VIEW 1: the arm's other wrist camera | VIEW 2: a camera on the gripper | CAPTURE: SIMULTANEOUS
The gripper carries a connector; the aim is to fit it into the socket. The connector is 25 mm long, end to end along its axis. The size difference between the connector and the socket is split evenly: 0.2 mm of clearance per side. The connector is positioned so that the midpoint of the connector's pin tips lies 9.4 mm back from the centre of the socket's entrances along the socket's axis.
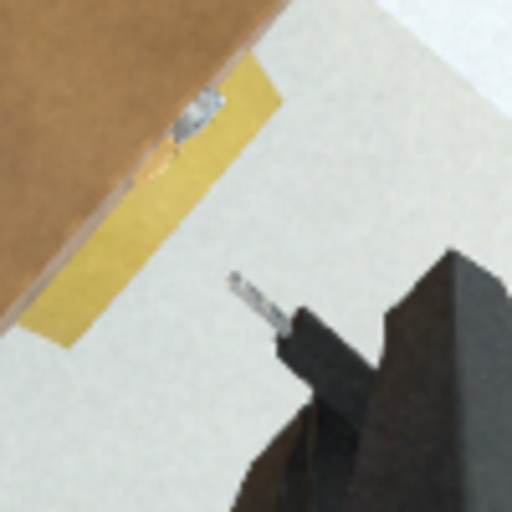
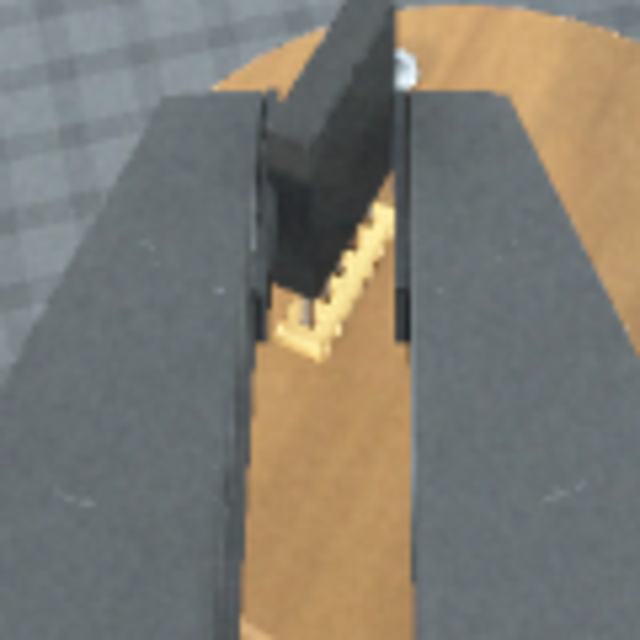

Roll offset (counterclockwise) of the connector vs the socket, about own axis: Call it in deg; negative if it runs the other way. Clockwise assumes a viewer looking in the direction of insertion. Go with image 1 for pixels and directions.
0

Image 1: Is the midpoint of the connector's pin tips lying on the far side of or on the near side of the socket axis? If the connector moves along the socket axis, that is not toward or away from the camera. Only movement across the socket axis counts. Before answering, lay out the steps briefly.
Image 1: tip at [231, 278], socket at [165, 166]
Image 2: tip at [338, 267], socket at [339, 269]
Let g be the gap along the axis, d the offset away from image 1's camera, and s the offset downward in image 1
s ≈ 3.1 mm
In image 1 it looks 9.3 mm out along the axis: 1.0 g + 0.01 d = 9.3
In image 2 it looks 0.1 mm out along the axis: 0.55 g + 0.71 d - 0.43 s = 0.1
Solving: g = 9.4 mm, d = -5.2 mm
Final answer: near side

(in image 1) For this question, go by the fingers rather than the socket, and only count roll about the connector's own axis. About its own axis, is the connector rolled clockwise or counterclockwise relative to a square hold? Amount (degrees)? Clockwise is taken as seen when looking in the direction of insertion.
clockwise, 26 degrees
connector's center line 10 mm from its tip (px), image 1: [330, 365]
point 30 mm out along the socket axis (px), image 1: [454, 420]
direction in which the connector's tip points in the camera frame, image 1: [-0.76, -0.65, 0.04]
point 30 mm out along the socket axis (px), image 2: [333, 30]
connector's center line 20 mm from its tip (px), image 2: [333, 104]
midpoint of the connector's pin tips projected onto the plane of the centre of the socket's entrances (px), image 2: [340, 337]
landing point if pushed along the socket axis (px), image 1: [138, 196]

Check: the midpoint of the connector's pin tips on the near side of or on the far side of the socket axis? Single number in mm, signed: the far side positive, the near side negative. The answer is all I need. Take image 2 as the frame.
-6.1

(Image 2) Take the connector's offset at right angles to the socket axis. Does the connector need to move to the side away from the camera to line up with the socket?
Yes
